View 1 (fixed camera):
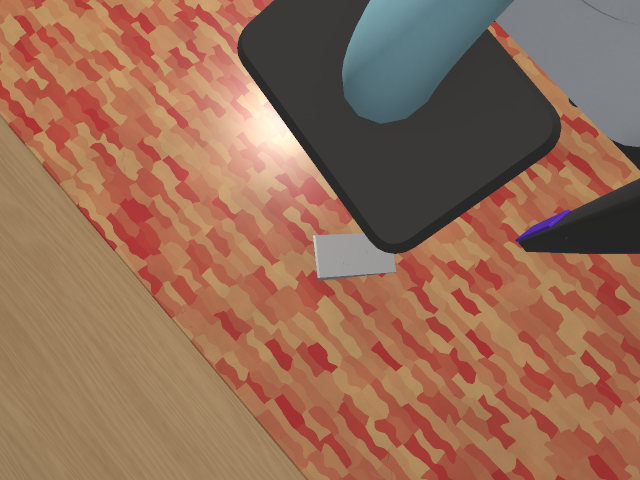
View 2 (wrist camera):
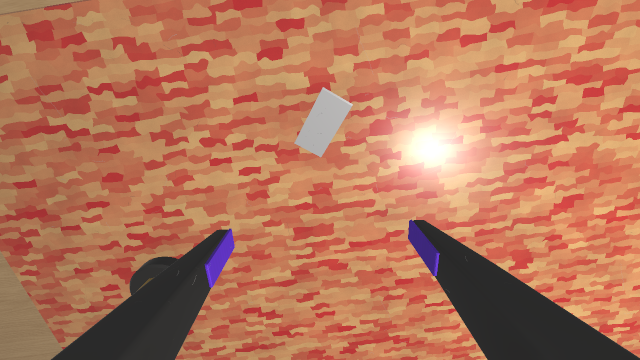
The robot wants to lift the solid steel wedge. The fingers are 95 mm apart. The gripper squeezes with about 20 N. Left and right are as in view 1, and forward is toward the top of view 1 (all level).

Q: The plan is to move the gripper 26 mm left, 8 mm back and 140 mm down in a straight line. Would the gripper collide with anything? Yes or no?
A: No
